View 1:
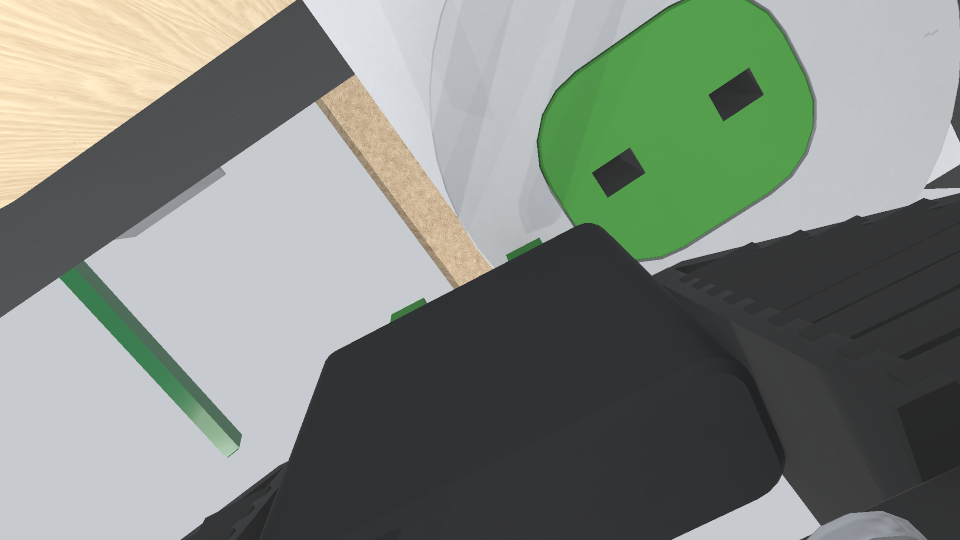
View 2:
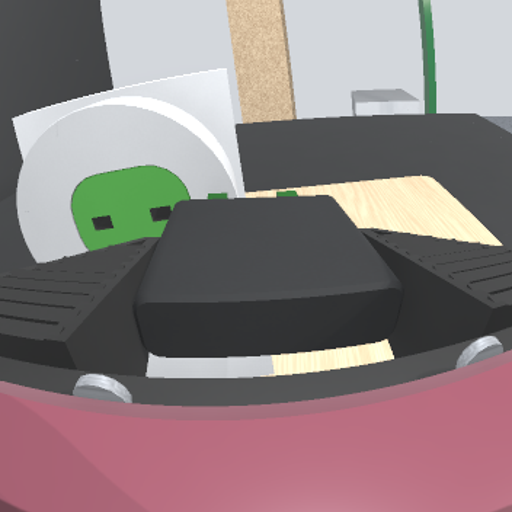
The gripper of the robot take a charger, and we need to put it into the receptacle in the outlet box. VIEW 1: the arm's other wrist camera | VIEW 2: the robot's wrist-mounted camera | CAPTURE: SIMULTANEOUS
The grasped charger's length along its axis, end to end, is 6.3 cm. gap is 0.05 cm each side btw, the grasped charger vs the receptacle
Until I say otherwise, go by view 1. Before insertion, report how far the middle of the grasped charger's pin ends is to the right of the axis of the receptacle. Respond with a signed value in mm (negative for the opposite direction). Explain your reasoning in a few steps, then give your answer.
Tip at (470, 285), receptacle at (676, 134)
Gap along the axis ≈ 2.1 mm
Pushed straight in, it lands at (470, 281)
Its miss has a component of 200.5 px to the left
Scale that way ≈ 5.93 px/mm
Offset = 200.5 / 5.93 = 33.8 mm
Answer: -33.8

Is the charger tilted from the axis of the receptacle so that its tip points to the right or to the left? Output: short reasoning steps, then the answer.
Tip at (470, 285)
50 mm back along its center line: (496, 453)
If it were straight, that would be at (462, 444)
The difference has a component of 34.0 px to the right
At about 10.37 px/mm, that's 34.0 / 10.37 = 3.3 mm
Its back end leans asin(3.3 / 50) = 4° that way, so its tip points to the left
Answer: Left

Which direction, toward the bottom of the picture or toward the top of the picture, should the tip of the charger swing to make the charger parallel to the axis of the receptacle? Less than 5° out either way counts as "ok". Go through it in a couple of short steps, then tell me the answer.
Tip at (470, 285)
50 mm back along its center line: (496, 453)
If it were straight, that would be at (462, 444)
The difference has a component of 9.9 px toward the bottom of the picture
At about 9.1 px/mm, that's 9.9 / 9.1 = 1.1 mm
Its back end leans asin(1.1 / 50) = 1° that way, so its tip points toward the top of the picture
Answer: ok

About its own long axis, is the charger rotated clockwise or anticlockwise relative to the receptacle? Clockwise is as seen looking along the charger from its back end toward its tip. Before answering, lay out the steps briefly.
Across its tip, its midline runs from (397, 322) to (544, 246)
Matched to the receptacle, that would run from (403, 330) to (539, 238)
So it's rolled about 7° clockwise
Answer: Clockwise

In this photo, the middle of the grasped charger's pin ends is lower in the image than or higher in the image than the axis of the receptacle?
Lower

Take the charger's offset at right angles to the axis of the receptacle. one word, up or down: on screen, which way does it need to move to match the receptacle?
up
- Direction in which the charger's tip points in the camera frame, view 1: [-0.08, -0.31, 0.95]
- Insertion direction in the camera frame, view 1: [-0.01, -0.29, 0.96]
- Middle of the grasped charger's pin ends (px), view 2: (252, 197)
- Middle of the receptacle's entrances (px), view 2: (131, 218)
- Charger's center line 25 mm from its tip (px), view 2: (257, 230)
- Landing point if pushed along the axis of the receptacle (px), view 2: (251, 194)
